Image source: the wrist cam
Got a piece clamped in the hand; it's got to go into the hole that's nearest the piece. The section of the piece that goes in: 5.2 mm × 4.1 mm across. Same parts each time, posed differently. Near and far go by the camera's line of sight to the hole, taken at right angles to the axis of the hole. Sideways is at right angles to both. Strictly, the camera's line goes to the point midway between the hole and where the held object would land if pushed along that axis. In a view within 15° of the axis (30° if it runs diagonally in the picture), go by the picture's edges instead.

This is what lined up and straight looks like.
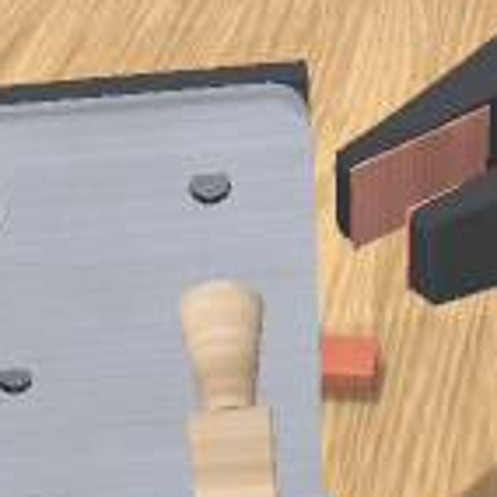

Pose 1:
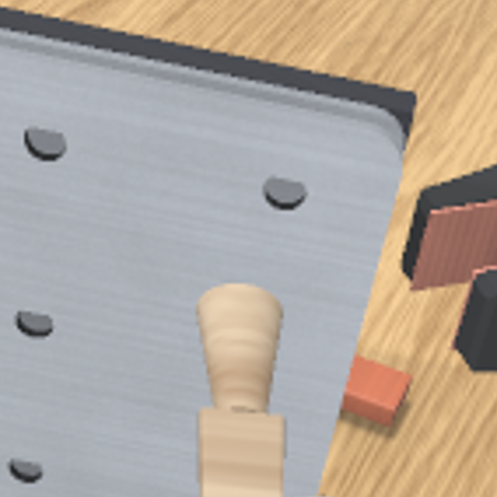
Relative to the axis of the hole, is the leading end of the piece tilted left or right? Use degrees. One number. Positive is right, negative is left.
-7

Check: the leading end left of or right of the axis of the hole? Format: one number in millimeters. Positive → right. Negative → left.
-3.1

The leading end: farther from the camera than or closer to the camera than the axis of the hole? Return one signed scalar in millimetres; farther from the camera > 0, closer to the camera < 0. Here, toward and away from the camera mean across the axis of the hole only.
+4.1

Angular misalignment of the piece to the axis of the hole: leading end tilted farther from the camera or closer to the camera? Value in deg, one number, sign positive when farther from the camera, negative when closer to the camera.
+3
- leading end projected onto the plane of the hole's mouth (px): [257, 212]

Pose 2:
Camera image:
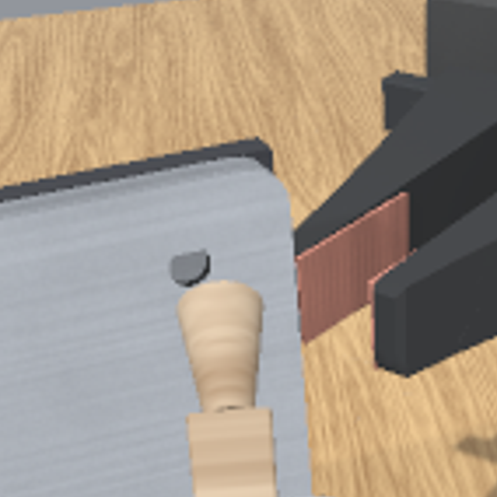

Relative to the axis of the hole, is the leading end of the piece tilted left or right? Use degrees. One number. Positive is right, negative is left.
+14

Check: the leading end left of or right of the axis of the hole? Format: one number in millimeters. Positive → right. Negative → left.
+0.4

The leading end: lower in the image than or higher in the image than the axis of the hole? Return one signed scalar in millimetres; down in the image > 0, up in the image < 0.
-1.3

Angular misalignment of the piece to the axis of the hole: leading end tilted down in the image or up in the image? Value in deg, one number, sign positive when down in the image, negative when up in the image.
-12
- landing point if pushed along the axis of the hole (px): [192, 256]

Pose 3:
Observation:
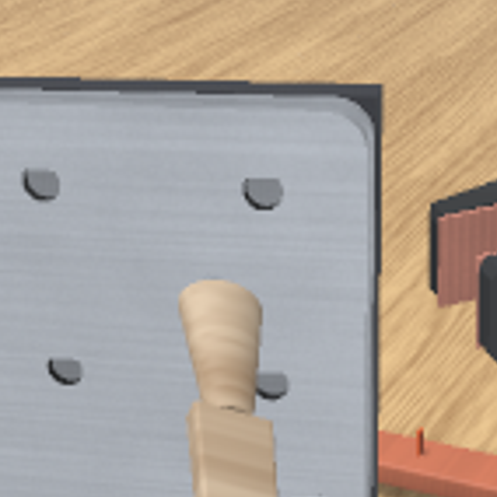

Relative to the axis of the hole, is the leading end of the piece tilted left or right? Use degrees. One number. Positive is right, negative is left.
-19

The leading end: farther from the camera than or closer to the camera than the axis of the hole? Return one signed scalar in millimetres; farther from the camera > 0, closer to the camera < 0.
+3.2
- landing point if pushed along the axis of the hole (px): [262, 214]

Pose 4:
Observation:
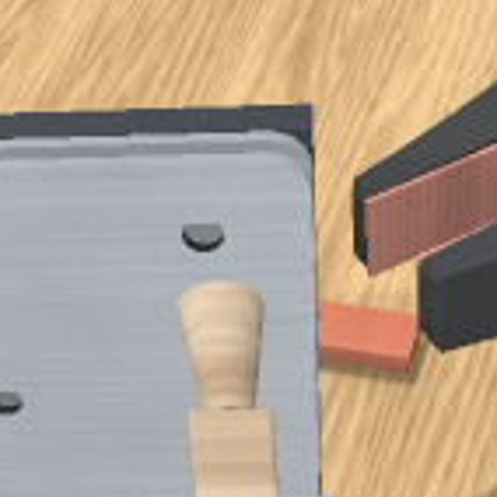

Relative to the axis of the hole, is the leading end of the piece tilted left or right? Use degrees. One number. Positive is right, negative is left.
-5

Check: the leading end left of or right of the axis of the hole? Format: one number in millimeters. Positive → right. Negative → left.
+2.7

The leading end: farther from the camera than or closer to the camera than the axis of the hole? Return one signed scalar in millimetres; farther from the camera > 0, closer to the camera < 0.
-2.4

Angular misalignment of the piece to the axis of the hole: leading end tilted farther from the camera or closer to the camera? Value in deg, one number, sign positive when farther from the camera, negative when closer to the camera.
+7
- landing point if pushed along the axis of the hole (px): [223, 222]

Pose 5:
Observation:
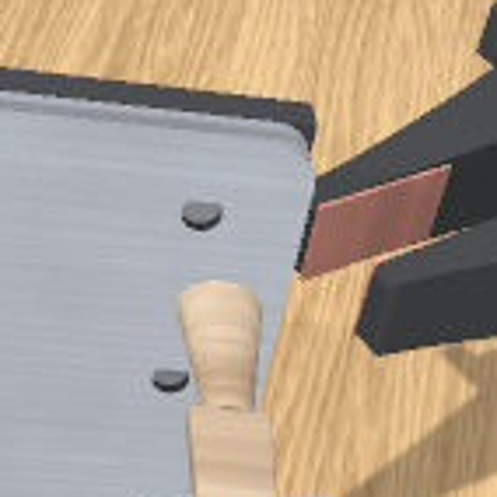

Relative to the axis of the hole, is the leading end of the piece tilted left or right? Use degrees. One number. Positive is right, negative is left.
+2

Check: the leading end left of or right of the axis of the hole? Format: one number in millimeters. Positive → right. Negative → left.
+0.8

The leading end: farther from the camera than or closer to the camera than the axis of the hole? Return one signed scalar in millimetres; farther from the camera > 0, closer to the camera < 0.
-2.9

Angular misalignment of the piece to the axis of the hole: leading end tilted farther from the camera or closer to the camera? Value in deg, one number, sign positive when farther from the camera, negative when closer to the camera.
+5
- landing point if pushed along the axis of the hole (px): [205, 195]

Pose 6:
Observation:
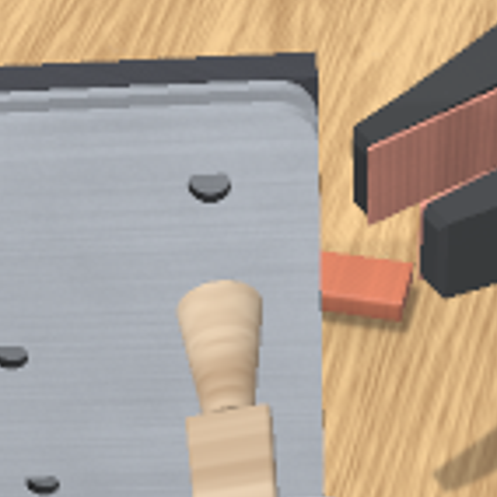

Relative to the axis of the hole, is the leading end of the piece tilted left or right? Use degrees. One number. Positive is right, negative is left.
-4

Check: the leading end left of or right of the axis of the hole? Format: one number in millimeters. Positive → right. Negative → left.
+1.7

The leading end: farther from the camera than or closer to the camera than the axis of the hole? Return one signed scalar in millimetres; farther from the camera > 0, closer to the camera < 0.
+1.1

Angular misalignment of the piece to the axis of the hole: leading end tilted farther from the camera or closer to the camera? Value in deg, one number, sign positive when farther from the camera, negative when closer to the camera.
+9
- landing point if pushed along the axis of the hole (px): [221, 192]

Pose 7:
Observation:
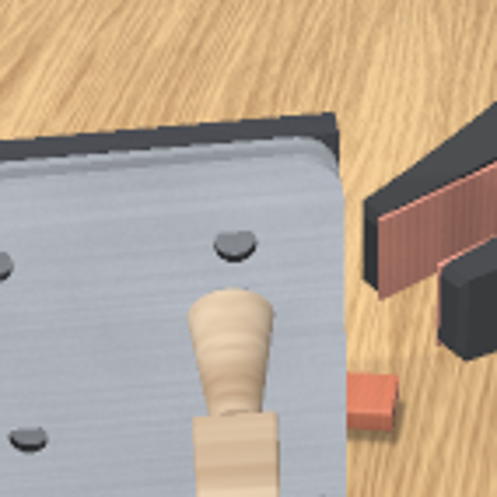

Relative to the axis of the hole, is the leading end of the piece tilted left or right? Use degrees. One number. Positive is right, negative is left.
+1

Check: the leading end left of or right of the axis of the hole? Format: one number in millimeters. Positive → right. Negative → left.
-1.4

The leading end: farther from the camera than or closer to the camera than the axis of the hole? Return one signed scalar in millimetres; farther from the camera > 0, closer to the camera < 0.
-0.3

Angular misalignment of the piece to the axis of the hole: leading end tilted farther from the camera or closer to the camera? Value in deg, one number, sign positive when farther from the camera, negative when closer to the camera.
+2
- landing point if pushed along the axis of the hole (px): [224, 243]
